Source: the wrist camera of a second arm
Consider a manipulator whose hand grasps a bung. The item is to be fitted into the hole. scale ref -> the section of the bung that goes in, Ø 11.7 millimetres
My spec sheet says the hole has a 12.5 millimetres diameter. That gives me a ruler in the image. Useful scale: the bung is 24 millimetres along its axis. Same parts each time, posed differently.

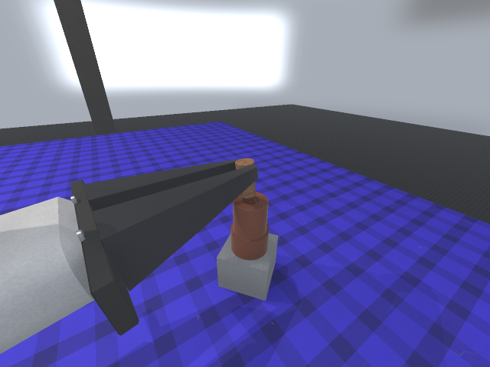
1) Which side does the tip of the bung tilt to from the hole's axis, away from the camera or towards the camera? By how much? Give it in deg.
1° away
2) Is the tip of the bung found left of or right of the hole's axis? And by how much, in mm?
2.0 mm left
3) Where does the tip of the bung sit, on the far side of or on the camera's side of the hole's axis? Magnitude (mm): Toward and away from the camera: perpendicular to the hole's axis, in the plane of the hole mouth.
0.7 mm to the far side
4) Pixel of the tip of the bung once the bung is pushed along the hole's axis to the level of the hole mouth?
x=247, y=199
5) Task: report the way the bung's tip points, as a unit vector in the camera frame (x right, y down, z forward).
[0.09, 0.88, 0.47]

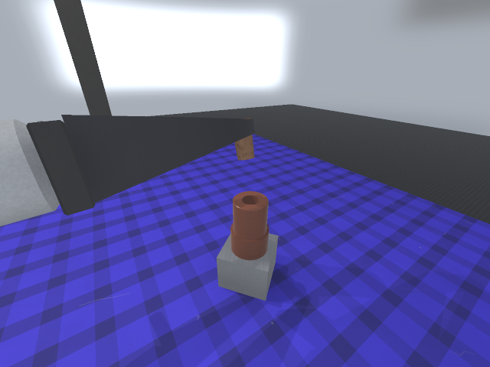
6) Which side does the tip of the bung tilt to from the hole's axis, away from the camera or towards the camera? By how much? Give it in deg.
10° towards
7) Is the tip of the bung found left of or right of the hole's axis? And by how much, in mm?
3.5 mm left
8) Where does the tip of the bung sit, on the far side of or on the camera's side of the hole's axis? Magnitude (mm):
1.6 mm to the far side
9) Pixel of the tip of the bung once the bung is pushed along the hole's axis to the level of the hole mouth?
x=245, y=198
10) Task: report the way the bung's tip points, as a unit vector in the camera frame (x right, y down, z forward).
[0.15, 0.95, 0.29]

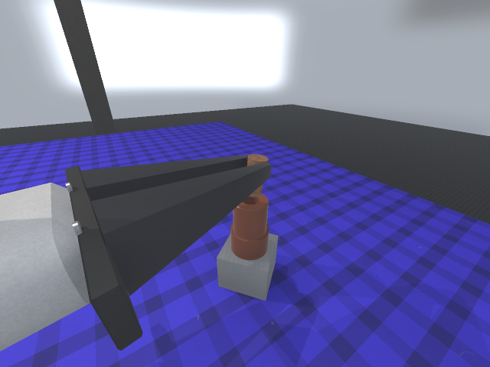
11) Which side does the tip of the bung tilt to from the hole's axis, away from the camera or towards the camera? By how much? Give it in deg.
1° towards
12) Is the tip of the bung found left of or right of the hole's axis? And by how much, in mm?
1.2 mm right
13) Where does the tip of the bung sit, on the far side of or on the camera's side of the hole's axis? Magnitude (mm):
7.1 mm to the camera's side
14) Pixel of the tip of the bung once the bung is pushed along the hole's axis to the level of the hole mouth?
x=252, y=205
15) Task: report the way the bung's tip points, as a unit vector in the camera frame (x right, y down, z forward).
[-0.12, 0.89, 0.45]

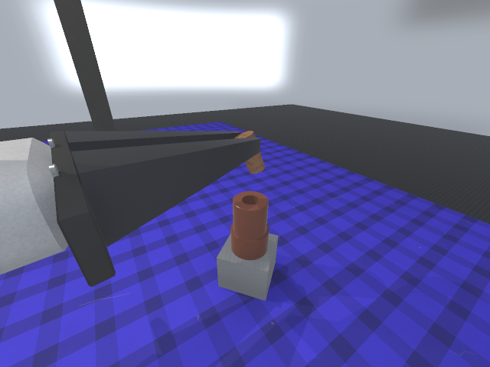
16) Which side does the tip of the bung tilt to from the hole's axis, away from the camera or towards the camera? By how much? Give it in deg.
3° away
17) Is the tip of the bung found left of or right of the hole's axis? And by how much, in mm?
3.7 mm right
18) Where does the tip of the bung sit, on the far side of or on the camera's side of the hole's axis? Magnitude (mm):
0.7 mm to the far side
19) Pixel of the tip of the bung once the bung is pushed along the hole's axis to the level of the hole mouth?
x=255, y=199
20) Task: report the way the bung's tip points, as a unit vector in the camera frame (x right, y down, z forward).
[0.36, 0.81, 0.46]
